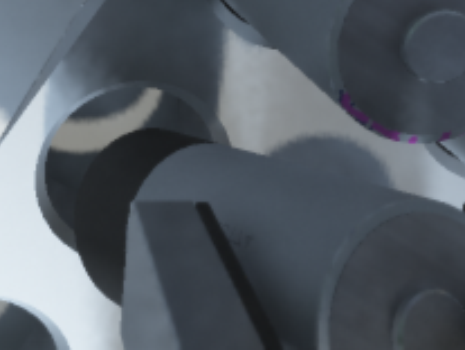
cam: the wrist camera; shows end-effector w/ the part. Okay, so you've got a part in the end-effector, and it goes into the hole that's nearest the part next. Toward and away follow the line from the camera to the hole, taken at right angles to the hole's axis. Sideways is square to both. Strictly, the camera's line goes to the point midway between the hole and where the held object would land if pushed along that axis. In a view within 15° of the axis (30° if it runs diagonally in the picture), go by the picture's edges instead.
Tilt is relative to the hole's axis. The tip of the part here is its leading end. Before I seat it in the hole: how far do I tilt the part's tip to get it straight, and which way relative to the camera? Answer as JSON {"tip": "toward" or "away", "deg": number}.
{"tip": "toward", "deg": 10}
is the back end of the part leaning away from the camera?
no
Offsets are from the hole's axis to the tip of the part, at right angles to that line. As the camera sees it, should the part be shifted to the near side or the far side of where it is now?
the near side
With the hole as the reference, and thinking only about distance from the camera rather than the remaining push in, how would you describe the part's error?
Further from the camera than the target
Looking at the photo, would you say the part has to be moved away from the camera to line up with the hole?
No
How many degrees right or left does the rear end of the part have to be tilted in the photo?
21° left.
